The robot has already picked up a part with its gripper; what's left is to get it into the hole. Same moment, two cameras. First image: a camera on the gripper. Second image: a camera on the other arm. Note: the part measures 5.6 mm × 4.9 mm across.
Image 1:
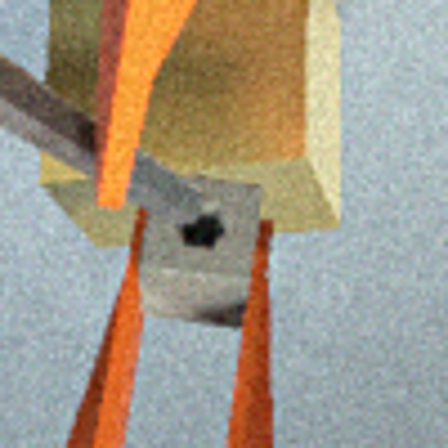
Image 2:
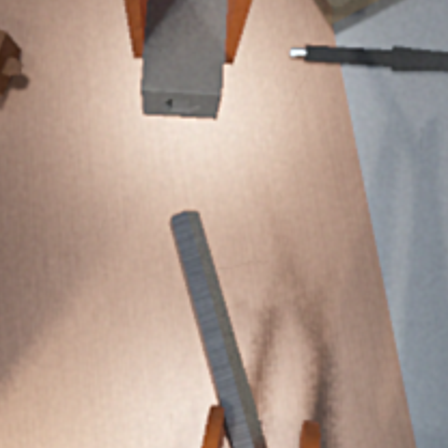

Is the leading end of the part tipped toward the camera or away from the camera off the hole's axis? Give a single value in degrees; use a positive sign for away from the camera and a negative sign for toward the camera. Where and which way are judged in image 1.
7
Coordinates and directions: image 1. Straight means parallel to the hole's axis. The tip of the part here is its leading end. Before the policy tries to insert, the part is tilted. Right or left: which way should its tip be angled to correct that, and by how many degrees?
Left, 19 degrees
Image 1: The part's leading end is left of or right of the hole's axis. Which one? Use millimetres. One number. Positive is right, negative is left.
-2.2
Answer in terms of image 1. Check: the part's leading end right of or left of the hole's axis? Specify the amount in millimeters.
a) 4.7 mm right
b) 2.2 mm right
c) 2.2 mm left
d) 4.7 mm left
c
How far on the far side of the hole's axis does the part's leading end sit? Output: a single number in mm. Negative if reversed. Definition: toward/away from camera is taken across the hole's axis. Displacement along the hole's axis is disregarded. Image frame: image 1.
-4.6
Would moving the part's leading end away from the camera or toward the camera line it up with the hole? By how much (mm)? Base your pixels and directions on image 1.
away, 4.6 mm
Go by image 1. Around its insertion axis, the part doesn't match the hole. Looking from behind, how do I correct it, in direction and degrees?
Clockwise by 22°
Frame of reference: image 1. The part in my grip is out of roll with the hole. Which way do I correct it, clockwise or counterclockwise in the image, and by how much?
Clockwise, by 22°.
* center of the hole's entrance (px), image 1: (201, 225)
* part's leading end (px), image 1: (183, 204)
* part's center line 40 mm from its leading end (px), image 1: (40, 115)
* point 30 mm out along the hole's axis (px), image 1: (204, 139)
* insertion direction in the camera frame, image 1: [0.08, 0.23, 0.97]
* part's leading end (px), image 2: (183, 215)
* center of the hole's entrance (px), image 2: (180, 106)
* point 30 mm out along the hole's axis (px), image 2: (170, 271)
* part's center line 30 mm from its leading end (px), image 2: (234, 399)
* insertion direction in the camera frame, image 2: [0.06, -0.95, 0.32]
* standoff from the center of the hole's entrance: 21.3 mm
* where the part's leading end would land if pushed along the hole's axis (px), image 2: (190, 96)
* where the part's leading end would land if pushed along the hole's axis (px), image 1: (183, 259)
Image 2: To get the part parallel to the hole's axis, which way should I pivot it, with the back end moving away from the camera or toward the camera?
away
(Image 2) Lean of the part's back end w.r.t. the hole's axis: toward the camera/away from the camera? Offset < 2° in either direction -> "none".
toward
